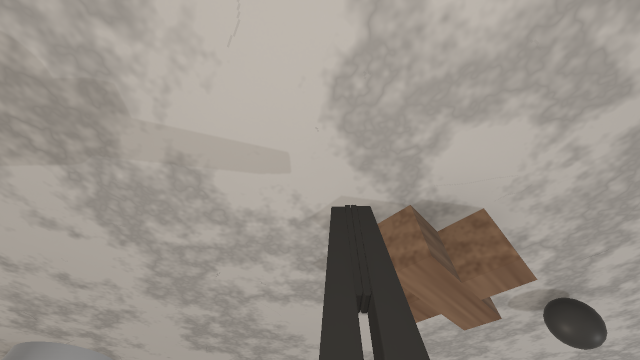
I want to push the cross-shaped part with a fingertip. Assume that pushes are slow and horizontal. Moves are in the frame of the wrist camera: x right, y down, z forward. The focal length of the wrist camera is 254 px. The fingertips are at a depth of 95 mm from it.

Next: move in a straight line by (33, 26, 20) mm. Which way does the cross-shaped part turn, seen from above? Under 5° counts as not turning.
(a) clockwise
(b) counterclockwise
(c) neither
c

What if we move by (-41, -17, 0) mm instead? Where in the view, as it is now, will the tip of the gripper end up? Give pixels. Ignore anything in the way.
(240, 170)
